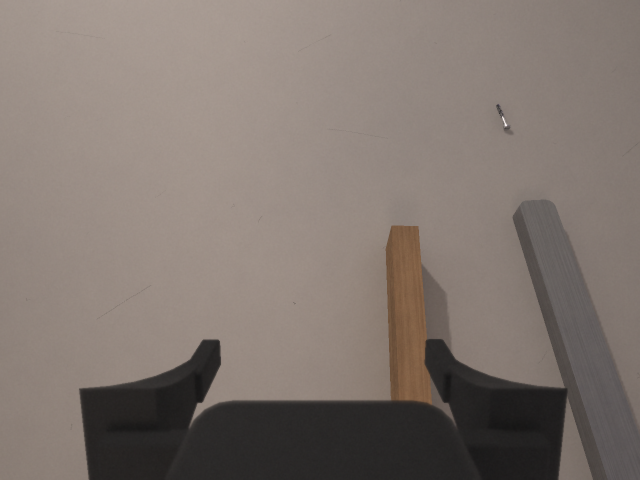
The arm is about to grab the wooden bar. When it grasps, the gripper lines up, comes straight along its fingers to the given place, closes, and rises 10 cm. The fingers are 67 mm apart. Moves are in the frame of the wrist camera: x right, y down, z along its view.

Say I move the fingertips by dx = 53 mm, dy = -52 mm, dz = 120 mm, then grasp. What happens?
The fingers miss it, and close on air.

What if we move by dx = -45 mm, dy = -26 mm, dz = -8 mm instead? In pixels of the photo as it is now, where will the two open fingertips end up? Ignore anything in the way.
(71, 274) and (286, 273)

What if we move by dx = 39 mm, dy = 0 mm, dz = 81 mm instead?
(333, 313) and (466, 313)

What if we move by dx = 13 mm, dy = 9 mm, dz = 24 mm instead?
(268, 359) and (444, 359)

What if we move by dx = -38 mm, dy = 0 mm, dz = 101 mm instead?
(190, 307) and (313, 307)
